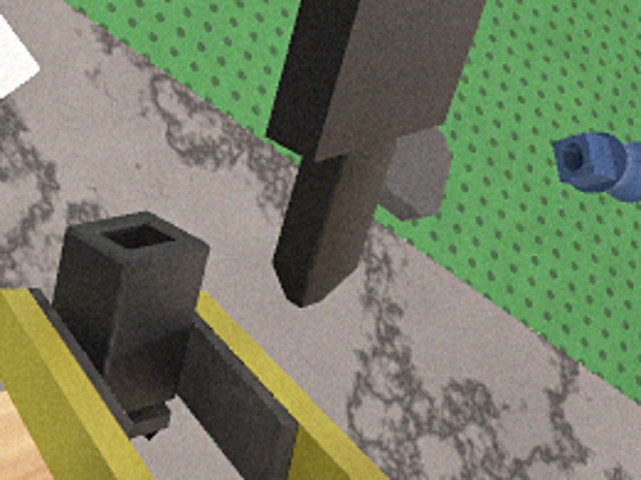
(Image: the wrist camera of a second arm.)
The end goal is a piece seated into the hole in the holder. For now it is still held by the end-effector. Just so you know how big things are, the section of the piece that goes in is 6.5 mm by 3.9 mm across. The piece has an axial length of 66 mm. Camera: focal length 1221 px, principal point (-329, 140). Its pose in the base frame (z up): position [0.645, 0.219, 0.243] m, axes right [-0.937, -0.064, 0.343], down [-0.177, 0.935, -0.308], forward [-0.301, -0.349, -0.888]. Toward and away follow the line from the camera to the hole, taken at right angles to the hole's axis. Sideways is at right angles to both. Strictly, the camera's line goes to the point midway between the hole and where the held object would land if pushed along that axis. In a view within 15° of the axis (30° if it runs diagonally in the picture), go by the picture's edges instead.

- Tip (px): (303, 299)
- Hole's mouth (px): (137, 234)
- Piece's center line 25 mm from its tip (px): (380, 47)
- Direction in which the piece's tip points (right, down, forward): [0.00, 0.88, 0.48]
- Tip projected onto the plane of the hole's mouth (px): (299, 316)
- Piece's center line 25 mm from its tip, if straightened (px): (375, 35)
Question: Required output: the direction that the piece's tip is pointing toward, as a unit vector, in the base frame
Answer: [-0.30, 0.65, -0.70]
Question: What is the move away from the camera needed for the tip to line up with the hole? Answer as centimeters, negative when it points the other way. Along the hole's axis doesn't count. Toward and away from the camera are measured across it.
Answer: +1.0
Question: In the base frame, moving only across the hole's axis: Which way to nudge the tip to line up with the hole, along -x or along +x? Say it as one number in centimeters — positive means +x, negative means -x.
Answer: +0.5
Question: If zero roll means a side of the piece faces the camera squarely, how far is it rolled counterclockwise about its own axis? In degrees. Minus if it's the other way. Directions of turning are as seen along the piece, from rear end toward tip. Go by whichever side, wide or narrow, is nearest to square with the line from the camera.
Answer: -33
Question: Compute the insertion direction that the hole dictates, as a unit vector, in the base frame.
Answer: [-0.24, 0.74, -0.63]
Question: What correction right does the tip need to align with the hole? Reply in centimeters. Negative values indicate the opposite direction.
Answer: -1.5
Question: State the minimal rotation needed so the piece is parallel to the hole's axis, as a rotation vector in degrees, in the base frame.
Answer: [6, -2, -4]
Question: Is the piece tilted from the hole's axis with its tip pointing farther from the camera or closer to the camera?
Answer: Farther
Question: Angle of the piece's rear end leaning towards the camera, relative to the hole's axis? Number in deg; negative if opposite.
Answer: +7
